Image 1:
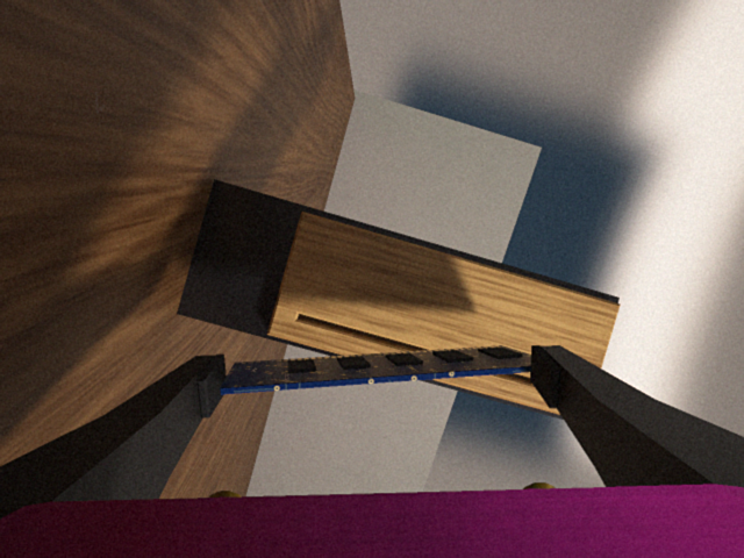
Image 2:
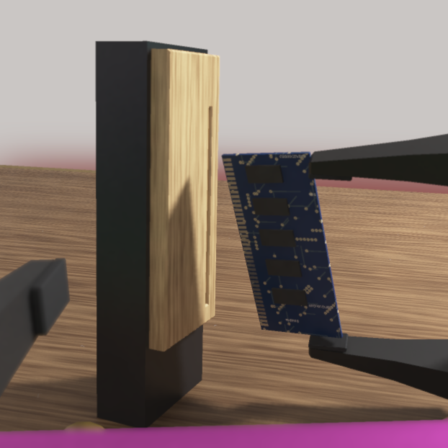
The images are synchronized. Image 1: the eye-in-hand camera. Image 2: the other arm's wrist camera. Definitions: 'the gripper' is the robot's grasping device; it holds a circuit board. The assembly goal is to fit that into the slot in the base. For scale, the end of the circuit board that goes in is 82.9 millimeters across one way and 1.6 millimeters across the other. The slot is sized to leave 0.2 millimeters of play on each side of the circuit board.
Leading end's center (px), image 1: (373, 356)
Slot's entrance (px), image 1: (418, 349)
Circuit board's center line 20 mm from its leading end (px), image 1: (385, 366)
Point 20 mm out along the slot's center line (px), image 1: (427, 361)
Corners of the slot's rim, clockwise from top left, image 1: (302, 314), (531, 378), (529, 384), (301, 320)
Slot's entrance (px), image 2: (208, 208)
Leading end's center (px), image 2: (243, 246)
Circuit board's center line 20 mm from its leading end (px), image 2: (286, 248)
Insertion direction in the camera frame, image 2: [-0.93, -0.07, 0.37]
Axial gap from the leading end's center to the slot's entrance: 14 mm
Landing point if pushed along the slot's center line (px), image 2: (212, 242)
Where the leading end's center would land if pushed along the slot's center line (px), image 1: (370, 348)
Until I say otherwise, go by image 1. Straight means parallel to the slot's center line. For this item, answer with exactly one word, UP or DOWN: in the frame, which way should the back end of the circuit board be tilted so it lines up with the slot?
DOWN
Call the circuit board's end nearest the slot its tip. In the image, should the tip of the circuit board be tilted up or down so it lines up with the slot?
up
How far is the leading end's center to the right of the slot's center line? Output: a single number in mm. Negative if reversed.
-16
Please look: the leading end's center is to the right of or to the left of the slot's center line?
Left
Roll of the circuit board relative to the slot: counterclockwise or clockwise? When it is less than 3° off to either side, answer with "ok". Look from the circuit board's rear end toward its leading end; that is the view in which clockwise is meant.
Counterclockwise
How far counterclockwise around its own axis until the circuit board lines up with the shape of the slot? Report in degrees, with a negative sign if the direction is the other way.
-18
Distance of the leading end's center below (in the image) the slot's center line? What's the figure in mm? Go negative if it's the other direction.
-1
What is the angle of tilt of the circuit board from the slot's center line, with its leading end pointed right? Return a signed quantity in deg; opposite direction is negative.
-6
